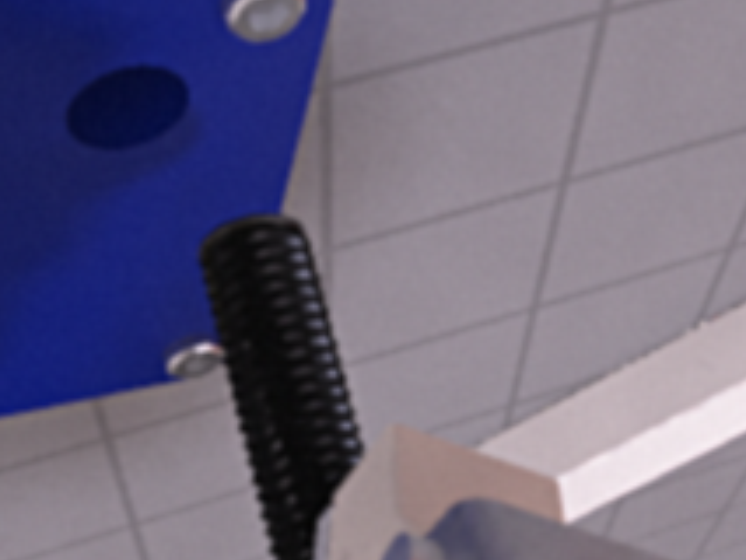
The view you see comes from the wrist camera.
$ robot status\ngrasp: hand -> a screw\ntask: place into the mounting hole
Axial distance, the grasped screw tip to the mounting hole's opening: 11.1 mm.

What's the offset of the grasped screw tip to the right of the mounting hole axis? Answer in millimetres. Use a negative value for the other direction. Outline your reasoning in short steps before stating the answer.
Leading end at [252, 241], mounting hole at [128, 109]
Gap along the axis ≈ 11.1 mm
Pushed straight in, it lands at [200, 111]
Its miss has a component of 66.1 px to the right
Scale that way ≈ 14.29 px/mm
Offset = 66.1 / 14.29 = 4.6 mm
Answer: 4.6

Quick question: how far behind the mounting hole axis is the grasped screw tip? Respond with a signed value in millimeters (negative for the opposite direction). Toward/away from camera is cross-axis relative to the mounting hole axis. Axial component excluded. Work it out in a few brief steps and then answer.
Leading end at [252, 241], mounting hole at [128, 109]
Gap along the axis ≈ 11.1 mm
Pushed straight in, it lands at [200, 111]
Its miss has a component of 25.9 px away from the viewer
Scale that way ≈ 8.82 px/mm
Offset = 25.9 / 8.82 = 2.9 mm
Answer: 2.9

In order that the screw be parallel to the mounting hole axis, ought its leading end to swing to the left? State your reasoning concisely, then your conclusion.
Leading end at [252, 241]
20 mm back along its center line: [318, 504]
If it were straight, that would be at [351, 492]
The difference has a component of 34.8 px to the left
At about 15.04 px/mm, that's 34.8 / 15.04 = 2.3 mm
Its back end leans asin(2.3 / 20) = 7° that way, so its leading end points to the right
Answer: yes

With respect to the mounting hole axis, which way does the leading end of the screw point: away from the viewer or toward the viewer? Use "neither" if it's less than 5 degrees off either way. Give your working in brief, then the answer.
If it were straight, the screw would be seen about 60° from end-on
It's seen about 60° from end-on
Its back end leans 60 - 60 = 0°
Answer: neither

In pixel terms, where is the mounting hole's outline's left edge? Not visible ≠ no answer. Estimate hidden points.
[68, 130]

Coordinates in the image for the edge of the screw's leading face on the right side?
[305, 228]

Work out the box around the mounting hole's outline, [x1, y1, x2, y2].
[65, 65, 189, 150]
